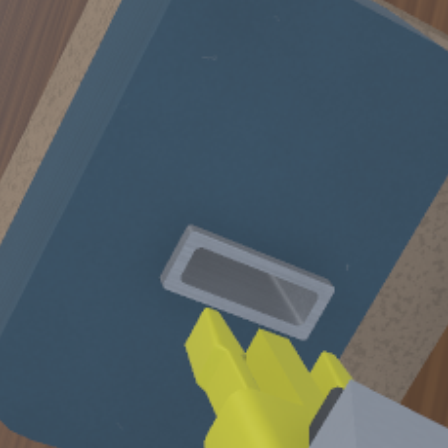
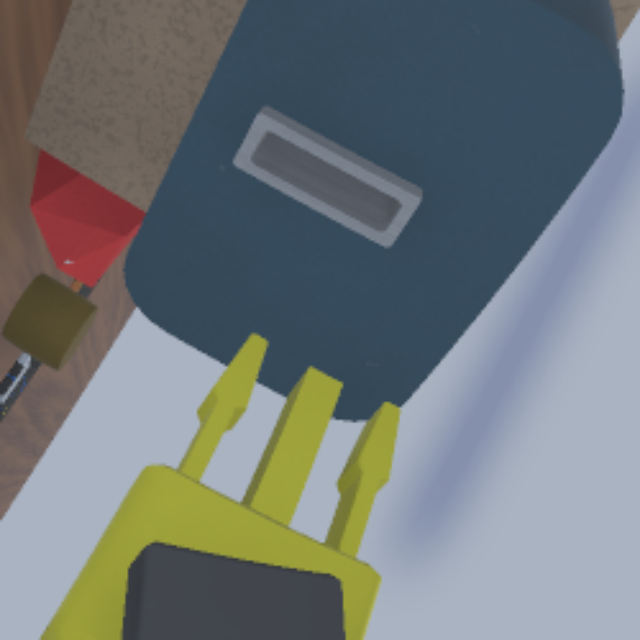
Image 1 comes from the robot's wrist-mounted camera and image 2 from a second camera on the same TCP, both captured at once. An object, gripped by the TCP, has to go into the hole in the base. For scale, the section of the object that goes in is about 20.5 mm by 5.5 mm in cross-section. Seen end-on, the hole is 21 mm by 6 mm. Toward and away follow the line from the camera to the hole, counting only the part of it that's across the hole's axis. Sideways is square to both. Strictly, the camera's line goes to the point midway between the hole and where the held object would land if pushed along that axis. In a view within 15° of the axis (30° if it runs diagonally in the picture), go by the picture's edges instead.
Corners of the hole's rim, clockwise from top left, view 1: (197, 245), (320, 294), (301, 327), (178, 281)

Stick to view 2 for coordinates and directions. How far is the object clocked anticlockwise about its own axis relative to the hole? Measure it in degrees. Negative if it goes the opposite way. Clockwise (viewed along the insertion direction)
0

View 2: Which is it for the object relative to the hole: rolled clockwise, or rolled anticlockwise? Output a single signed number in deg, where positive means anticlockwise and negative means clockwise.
0

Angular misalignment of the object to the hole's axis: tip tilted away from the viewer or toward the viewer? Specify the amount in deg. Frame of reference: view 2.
Toward, 1 deg
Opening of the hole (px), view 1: (250, 287)
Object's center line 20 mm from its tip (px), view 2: (260, 522)

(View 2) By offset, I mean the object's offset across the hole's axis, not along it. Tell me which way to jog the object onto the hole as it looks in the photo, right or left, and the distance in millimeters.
Left, 9 millimeters
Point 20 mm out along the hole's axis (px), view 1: (288, 354)
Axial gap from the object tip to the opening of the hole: 31 mm
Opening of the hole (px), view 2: (325, 182)

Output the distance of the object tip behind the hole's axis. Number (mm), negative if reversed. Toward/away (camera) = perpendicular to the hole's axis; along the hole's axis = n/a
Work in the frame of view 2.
5

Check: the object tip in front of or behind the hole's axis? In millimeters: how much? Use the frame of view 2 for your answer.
Behind, 5 mm
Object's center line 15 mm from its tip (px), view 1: (298, 416)
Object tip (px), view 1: (262, 351)
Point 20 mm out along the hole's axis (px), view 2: (283, 268)
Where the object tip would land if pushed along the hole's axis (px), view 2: (374, 233)
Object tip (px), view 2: (317, 385)
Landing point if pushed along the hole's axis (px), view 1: (206, 244)

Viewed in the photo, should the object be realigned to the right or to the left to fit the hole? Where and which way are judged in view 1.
Right
